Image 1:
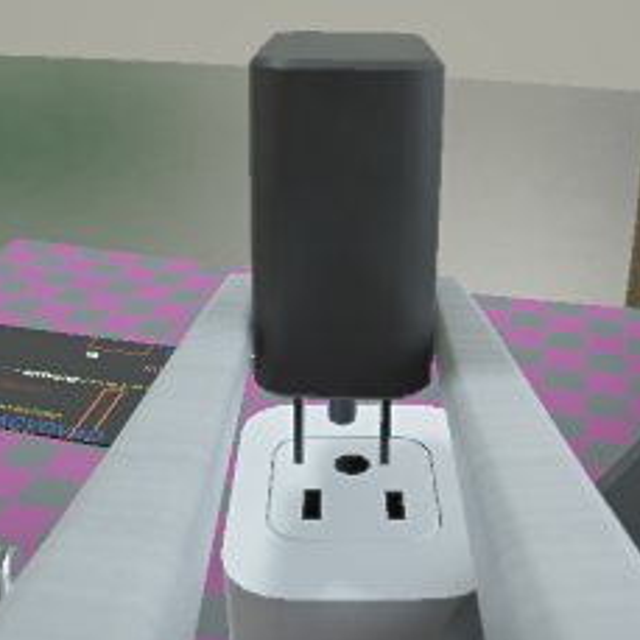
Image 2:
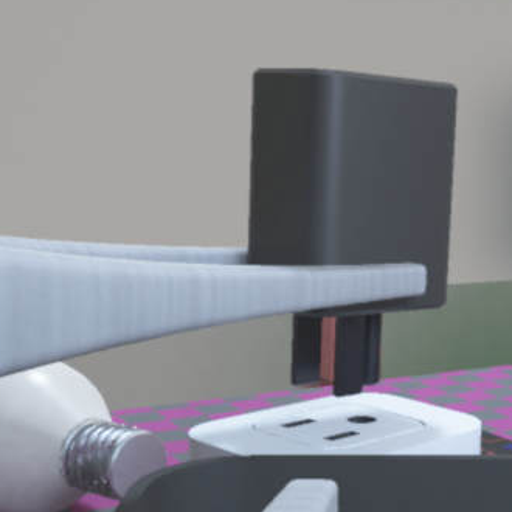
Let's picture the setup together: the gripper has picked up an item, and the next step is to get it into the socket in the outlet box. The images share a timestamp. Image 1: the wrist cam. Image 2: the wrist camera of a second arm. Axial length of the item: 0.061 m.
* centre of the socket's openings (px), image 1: (352, 485)
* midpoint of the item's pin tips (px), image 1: (341, 438)
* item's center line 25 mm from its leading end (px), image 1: (343, 292)
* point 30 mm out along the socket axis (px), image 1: (356, 315)
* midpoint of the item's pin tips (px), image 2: (345, 387)
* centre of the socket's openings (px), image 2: (339, 424)
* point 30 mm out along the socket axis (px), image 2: (341, 275)
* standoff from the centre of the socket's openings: 6.9 mm
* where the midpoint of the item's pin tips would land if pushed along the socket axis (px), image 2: (345, 420)
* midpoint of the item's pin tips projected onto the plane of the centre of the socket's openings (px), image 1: (341, 473)

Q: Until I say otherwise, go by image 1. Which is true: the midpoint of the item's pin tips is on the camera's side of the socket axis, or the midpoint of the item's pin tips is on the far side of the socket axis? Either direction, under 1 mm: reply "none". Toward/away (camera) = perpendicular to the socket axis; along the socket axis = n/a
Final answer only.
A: far side

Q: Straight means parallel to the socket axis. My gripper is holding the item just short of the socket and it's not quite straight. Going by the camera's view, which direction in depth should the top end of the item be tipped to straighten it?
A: Toward the camera

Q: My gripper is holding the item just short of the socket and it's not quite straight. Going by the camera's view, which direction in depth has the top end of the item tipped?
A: Away from the camera

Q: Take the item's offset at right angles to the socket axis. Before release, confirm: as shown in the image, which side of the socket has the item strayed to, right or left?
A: Left
